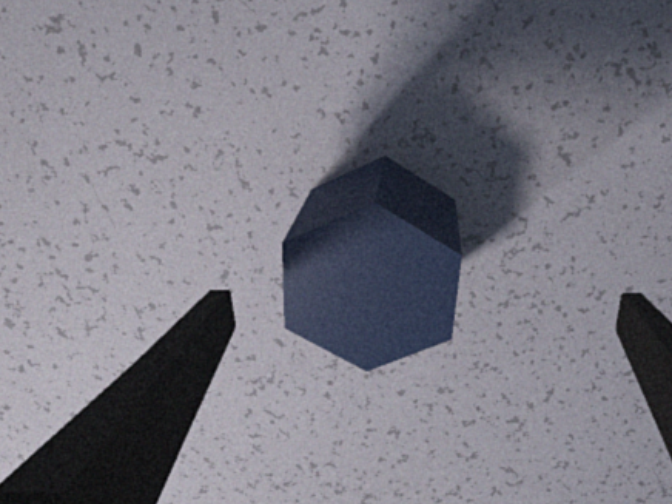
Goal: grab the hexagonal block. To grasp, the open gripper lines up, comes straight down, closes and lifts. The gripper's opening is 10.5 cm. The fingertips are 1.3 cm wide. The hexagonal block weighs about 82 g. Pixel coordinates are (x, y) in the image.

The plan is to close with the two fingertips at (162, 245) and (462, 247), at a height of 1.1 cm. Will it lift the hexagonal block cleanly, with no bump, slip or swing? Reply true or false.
true
